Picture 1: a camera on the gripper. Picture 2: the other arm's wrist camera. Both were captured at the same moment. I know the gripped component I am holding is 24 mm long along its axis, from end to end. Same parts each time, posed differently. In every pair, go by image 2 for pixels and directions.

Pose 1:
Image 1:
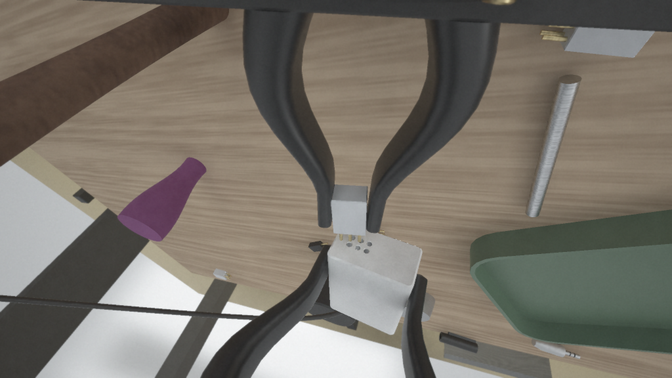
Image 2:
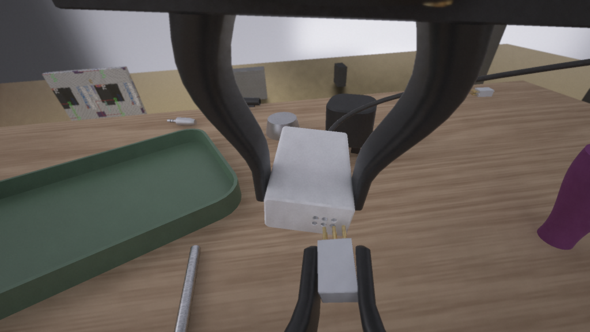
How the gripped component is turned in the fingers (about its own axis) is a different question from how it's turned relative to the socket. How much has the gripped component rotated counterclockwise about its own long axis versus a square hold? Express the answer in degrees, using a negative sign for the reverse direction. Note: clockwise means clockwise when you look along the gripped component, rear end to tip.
-1
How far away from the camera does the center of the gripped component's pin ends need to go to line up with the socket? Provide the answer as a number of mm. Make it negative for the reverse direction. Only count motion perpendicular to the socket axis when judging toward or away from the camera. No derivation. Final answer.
-1
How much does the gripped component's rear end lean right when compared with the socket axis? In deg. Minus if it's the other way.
+3

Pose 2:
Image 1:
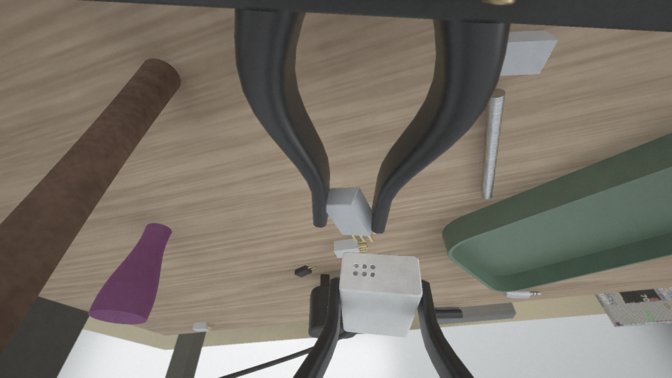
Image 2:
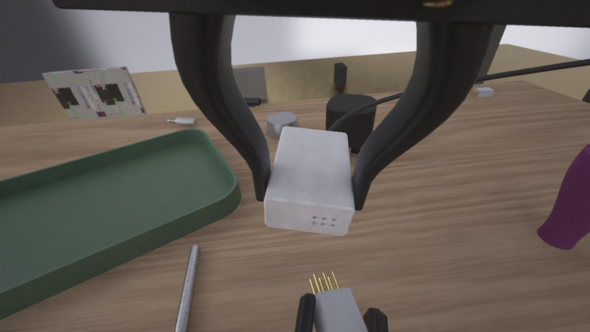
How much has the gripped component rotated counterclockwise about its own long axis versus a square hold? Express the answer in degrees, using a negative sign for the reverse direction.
-15
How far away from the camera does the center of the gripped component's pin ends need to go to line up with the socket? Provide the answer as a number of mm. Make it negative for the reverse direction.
-4
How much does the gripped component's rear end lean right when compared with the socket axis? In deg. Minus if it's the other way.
+21
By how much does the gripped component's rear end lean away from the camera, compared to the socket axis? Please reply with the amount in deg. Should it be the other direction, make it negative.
+3

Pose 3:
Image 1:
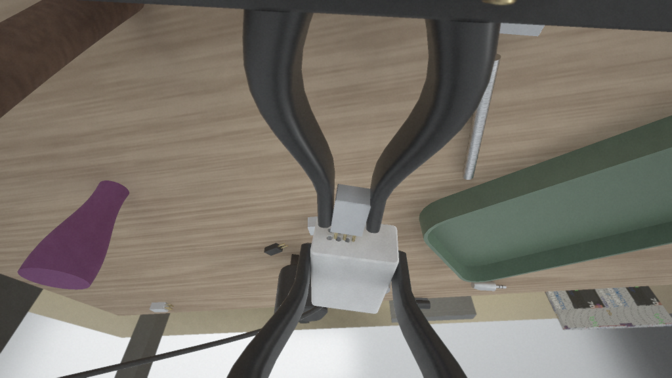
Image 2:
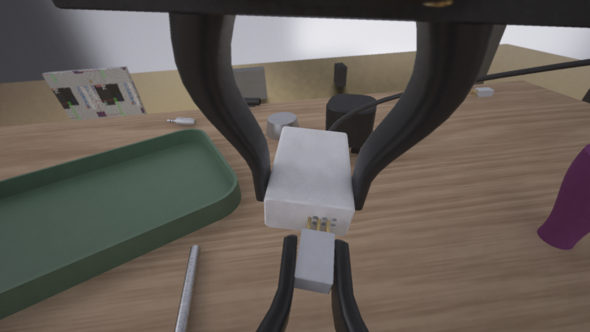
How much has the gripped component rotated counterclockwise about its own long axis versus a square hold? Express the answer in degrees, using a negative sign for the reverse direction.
0
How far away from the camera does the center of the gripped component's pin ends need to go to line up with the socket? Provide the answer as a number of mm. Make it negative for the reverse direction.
0
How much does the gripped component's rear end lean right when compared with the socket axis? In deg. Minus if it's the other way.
-3
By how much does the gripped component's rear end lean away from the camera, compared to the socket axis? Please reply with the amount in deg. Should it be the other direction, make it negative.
0
